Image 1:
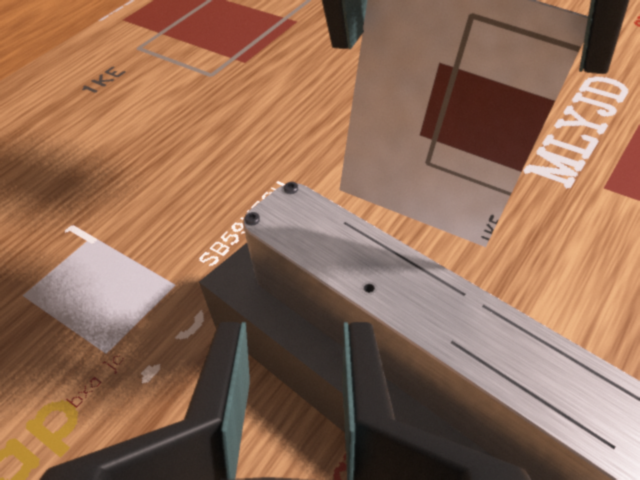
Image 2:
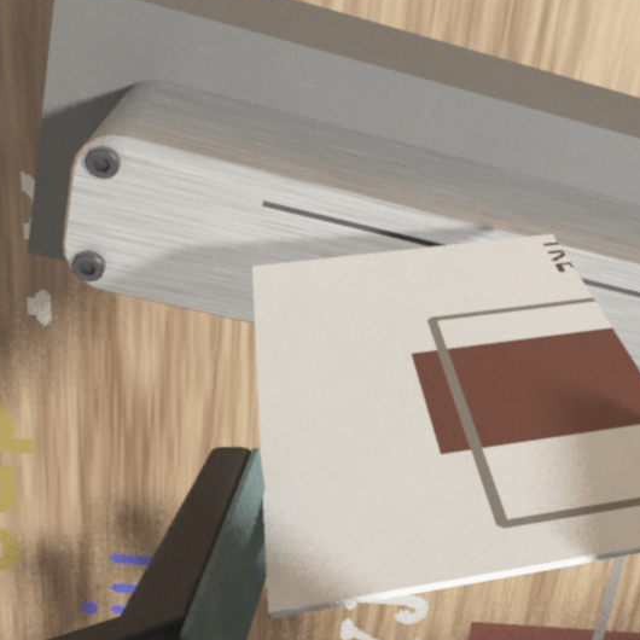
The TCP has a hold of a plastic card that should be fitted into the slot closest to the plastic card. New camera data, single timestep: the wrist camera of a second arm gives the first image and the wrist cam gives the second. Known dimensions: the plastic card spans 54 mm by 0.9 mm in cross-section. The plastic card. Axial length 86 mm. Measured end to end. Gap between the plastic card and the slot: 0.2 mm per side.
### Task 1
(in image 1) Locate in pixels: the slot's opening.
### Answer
(401, 256)
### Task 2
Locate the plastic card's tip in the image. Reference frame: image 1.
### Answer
(410, 217)
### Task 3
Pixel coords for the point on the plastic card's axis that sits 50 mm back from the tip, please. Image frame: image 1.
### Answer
(444, 104)
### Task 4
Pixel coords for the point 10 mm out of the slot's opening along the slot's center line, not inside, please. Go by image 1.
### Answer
(401, 238)
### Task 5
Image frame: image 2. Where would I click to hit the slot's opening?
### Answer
(402, 237)
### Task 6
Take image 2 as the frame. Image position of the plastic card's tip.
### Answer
(406, 251)
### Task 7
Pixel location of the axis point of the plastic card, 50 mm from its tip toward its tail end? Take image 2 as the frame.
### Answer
(457, 400)
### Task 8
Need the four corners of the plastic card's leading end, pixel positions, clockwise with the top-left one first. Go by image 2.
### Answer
(260, 264), (544, 234), (544, 238), (261, 269)
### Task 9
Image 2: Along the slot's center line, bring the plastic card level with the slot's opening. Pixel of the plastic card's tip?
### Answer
(408, 214)
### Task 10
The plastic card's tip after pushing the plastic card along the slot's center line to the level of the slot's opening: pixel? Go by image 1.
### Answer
(409, 248)
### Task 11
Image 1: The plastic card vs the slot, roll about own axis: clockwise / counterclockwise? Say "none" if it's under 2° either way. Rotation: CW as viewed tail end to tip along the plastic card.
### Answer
Counterclockwise
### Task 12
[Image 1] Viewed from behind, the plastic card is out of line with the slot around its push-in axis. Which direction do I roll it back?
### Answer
Clockwise
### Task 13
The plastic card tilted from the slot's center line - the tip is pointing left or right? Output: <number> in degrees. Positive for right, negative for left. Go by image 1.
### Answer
-8.9
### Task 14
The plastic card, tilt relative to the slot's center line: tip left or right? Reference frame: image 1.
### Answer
Left
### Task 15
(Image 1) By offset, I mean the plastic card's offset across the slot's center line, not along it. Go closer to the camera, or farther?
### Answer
Closer.
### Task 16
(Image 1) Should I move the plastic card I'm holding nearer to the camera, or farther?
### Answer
I should move it nearer.
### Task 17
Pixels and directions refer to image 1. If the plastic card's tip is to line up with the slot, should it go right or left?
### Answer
Left
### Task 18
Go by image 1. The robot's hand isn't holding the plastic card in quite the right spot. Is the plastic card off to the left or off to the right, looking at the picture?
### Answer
It's off to the right.
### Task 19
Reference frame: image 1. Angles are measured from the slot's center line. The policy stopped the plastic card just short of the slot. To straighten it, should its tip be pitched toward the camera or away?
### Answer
Its tip should be pitched toward the camera.
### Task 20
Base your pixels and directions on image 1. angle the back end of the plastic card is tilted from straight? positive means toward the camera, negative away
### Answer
+2.5°
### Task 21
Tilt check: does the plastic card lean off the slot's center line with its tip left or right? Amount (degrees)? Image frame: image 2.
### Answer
Left, 9.1°
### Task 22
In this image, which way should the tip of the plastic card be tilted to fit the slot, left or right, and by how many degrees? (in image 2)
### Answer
Right, 9.1 degrees
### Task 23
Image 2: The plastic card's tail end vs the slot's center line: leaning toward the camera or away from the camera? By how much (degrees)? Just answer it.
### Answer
Toward, 1.3°
